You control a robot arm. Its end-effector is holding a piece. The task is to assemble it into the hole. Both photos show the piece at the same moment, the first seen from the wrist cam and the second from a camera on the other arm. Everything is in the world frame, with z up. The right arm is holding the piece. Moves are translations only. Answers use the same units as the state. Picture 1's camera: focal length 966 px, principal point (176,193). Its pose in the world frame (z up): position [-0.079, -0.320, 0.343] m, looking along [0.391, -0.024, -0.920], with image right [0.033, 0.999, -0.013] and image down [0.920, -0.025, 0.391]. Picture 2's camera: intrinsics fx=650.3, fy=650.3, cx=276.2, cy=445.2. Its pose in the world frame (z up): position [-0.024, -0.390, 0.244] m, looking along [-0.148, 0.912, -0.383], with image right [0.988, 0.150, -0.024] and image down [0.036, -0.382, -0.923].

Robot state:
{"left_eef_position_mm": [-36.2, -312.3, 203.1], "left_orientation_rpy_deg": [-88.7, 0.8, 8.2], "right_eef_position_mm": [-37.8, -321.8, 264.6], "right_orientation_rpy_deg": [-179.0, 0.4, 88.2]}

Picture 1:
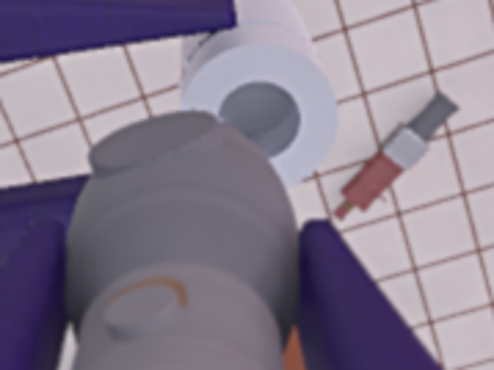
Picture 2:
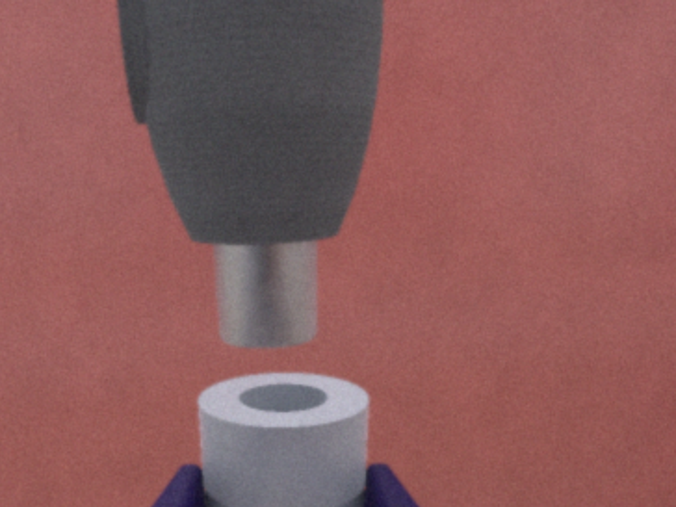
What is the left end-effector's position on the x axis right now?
-36.2
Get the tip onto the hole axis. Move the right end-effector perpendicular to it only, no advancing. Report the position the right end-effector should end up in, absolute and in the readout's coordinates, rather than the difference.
[-37.6, -312.2, 264.6]
